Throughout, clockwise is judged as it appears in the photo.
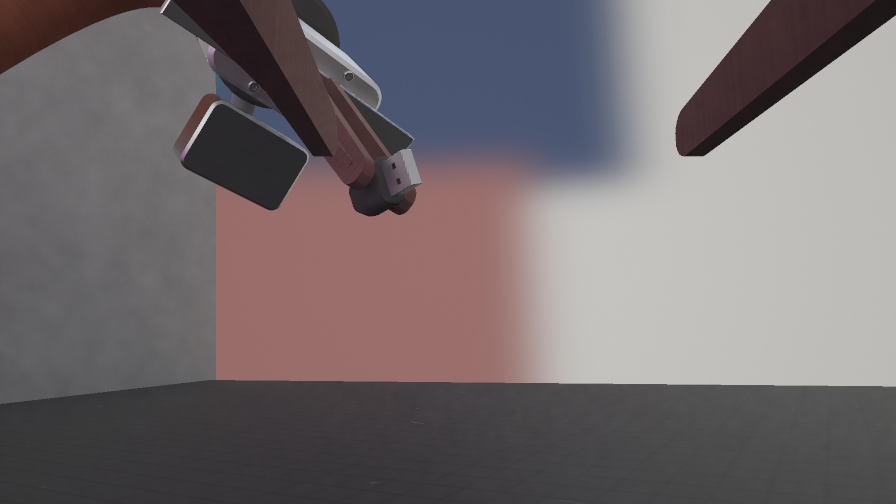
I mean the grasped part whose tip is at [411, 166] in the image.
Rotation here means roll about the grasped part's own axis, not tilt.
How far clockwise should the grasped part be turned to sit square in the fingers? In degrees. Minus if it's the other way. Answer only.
32
